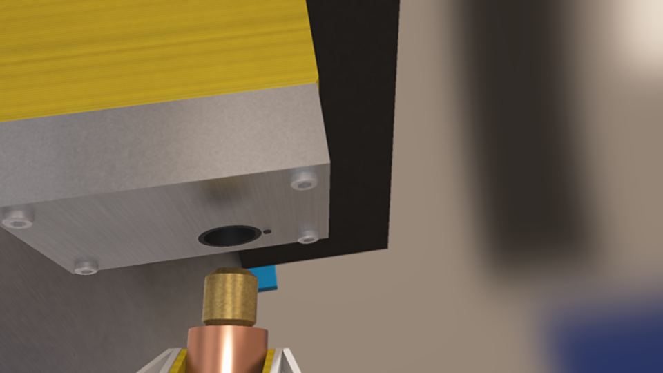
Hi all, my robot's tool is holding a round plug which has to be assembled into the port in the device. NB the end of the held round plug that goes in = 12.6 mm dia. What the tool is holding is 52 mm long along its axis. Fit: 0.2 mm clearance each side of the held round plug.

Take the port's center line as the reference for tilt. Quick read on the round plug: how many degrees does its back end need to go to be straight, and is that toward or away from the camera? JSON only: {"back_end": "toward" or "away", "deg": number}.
{"back_end": "toward", "deg": 3}
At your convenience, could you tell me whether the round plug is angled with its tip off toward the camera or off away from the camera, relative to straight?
Toward
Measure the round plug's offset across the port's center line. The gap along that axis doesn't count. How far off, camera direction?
3 mm too close to the camera.
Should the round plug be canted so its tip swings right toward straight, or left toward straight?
Left
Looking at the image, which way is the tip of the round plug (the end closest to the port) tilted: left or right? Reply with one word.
right
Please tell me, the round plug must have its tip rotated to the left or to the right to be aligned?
To the left.
